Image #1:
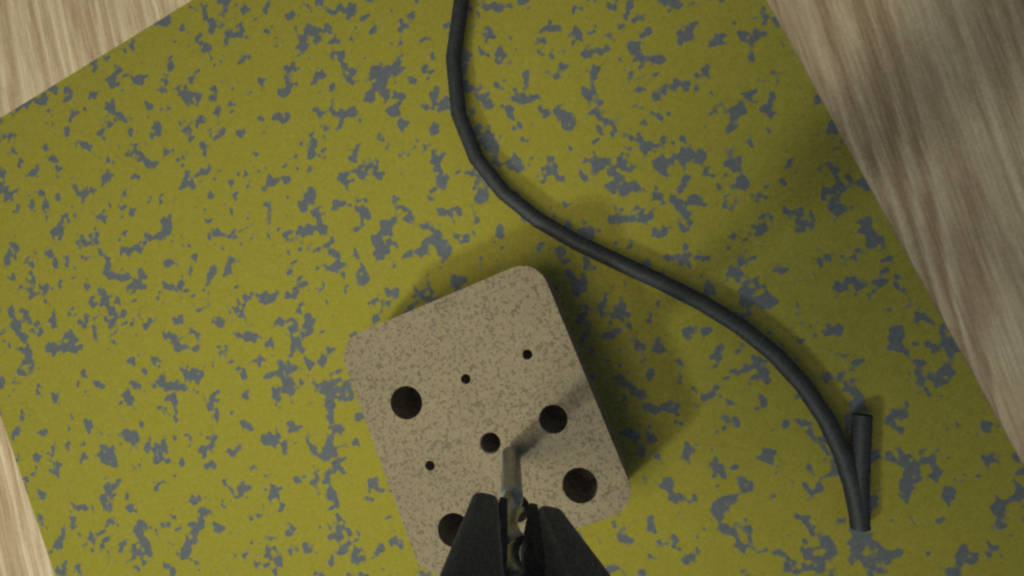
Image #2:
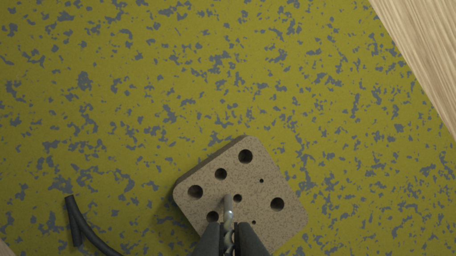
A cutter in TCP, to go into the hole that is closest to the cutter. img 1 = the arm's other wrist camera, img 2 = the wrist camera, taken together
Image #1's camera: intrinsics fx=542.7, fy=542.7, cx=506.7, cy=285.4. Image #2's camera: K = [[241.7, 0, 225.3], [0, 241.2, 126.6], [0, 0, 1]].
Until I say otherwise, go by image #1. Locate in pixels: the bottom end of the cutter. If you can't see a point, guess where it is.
(510, 454)

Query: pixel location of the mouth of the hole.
(490, 442)

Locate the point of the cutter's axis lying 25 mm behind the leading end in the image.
(511, 482)

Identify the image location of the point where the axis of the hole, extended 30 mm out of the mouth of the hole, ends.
(469, 469)

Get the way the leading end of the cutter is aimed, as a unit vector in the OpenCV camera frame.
[0.00, 0.00, 1.00]

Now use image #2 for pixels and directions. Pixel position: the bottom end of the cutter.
(227, 197)

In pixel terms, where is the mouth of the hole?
(237, 198)

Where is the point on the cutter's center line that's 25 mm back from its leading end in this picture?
(228, 208)

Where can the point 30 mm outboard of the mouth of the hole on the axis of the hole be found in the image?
(248, 212)

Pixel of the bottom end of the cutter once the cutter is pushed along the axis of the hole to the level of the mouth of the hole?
(227, 196)

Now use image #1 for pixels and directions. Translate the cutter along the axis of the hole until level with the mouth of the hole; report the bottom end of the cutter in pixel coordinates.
(511, 453)

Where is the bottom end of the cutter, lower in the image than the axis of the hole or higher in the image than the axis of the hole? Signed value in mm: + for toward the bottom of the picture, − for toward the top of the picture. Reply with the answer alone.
3

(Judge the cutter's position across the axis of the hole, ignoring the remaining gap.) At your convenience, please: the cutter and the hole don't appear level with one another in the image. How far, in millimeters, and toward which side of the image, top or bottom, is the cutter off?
Toward the bottom, 3 mm

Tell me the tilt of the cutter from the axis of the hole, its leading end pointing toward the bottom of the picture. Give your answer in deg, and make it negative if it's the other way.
-2.2

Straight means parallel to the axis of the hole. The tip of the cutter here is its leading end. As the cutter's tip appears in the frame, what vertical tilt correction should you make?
Tip tilted down

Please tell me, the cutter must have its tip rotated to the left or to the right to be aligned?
To the right.

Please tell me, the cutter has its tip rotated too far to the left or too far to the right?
Too far to the left.

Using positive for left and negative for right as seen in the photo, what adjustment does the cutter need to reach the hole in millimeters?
+7 mm

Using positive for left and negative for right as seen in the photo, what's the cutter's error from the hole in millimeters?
-7 mm

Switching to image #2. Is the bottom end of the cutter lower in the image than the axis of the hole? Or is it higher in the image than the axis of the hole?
Higher
